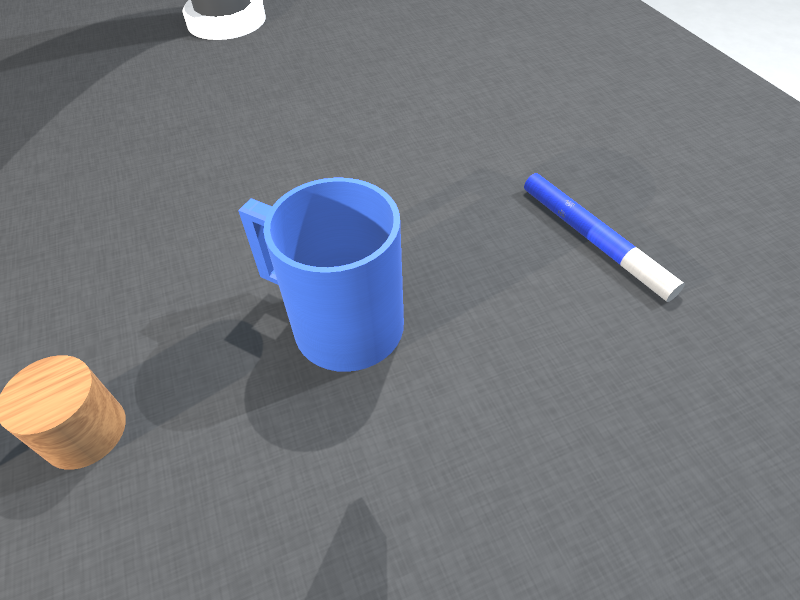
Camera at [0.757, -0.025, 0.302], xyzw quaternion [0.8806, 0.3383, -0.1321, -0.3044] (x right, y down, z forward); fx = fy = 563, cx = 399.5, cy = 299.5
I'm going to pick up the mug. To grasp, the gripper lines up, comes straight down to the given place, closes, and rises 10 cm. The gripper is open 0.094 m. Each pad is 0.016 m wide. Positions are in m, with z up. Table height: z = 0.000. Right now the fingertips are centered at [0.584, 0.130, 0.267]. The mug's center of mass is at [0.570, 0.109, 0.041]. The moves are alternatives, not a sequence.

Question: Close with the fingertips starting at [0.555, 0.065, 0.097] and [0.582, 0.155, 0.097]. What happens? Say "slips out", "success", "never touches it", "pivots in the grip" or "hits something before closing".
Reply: never touches it

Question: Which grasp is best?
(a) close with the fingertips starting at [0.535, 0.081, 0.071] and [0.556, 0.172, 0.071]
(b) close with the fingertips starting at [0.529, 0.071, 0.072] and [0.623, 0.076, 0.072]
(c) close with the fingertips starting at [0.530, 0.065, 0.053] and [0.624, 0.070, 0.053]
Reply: (a)

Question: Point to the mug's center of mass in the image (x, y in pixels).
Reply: [333, 281]
